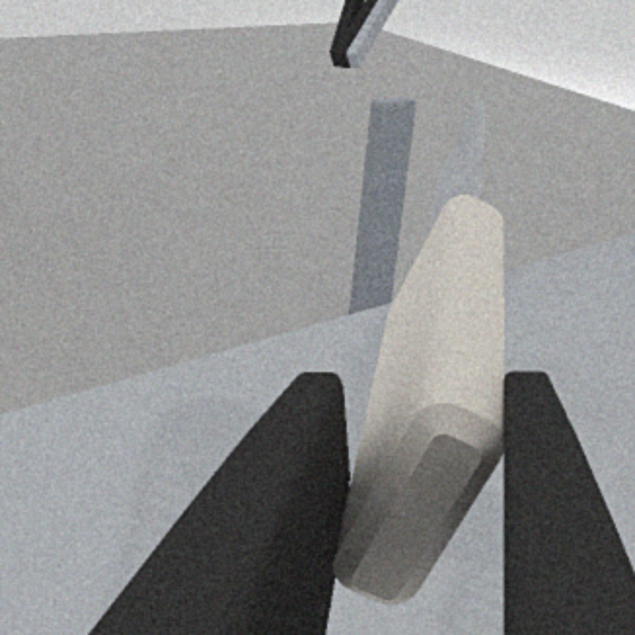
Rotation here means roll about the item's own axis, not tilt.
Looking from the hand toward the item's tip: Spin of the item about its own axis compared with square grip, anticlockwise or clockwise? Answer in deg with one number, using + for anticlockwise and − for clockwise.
-29
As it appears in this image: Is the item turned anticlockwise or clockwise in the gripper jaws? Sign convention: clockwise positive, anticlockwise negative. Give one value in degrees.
+29
